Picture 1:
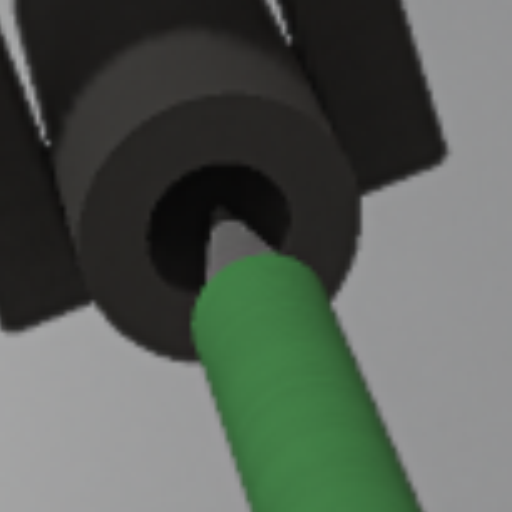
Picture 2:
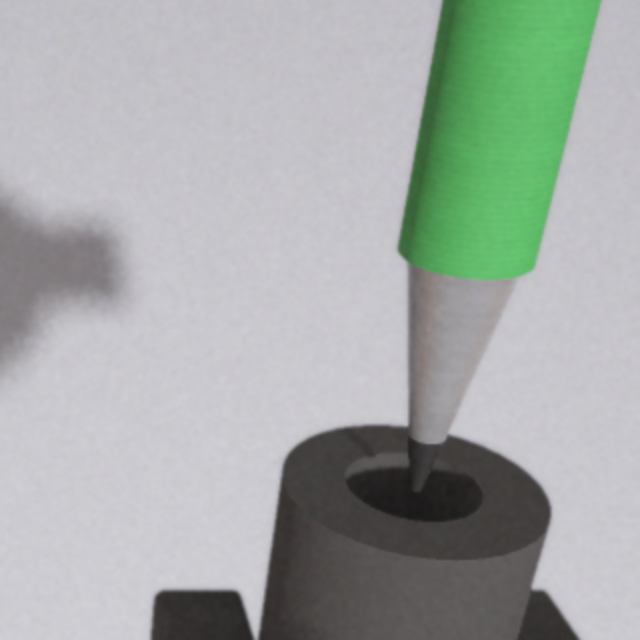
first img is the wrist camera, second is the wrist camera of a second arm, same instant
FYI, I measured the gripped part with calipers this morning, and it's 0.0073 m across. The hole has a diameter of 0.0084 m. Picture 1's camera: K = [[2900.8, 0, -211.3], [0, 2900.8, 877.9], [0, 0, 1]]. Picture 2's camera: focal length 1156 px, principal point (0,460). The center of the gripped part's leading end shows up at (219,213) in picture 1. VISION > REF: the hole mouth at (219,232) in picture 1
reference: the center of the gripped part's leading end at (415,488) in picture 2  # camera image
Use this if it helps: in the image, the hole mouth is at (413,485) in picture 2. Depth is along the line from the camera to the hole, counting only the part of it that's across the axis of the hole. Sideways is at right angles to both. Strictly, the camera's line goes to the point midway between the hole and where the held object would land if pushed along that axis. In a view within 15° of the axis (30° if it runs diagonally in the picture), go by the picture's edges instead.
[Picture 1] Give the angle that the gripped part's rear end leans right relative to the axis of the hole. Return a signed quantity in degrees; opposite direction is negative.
0.0
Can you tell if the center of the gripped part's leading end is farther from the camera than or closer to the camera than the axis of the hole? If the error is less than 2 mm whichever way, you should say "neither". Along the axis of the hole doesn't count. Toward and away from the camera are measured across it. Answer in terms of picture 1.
neither
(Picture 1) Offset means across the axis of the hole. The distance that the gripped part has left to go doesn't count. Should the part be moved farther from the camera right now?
Yes
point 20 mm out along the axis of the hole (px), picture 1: (274,376)
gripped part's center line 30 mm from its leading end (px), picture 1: (307,440)
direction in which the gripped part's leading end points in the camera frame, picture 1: [-0.02, -0.56, 0.83]
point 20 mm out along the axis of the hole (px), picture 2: (479,174)
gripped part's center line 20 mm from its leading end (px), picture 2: (483,170)
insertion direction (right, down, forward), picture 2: [0.00, 0.86, 0.51]
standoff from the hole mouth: 1 mm
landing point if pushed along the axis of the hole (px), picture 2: (413,496)
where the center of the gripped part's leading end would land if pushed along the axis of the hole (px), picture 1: (218,209)
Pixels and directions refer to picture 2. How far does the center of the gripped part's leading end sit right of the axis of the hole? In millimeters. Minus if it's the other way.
0
